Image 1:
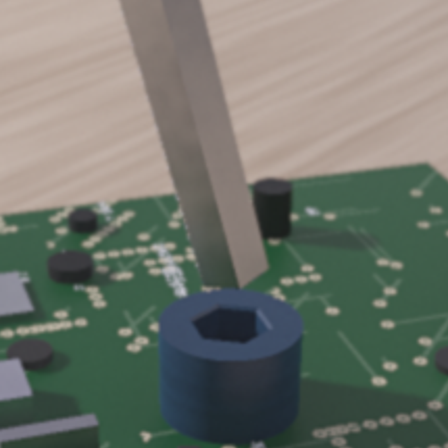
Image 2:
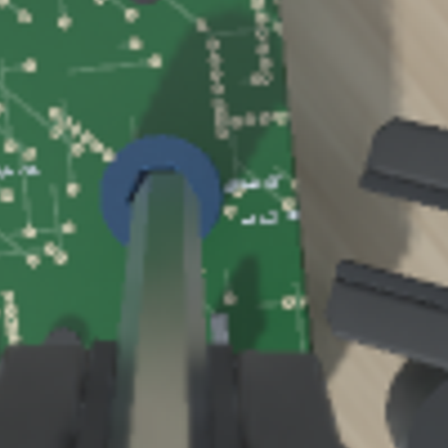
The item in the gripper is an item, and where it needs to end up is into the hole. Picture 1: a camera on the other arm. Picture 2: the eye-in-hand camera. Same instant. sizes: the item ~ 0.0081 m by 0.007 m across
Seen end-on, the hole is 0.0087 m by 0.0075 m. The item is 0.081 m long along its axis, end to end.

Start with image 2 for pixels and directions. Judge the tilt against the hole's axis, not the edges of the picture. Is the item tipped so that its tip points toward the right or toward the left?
Its tip points toward the left.
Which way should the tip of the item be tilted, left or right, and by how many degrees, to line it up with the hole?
Right, 4 degrees
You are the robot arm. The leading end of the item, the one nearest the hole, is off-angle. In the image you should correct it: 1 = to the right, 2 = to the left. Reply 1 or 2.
1
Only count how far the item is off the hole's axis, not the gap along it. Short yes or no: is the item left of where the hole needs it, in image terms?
No
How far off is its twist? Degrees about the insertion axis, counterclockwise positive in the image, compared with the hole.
-8
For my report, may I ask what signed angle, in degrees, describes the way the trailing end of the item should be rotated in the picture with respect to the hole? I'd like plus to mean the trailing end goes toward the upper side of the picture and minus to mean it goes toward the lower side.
+15°
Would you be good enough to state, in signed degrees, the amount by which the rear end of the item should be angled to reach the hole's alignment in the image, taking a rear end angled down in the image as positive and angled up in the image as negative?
-15°
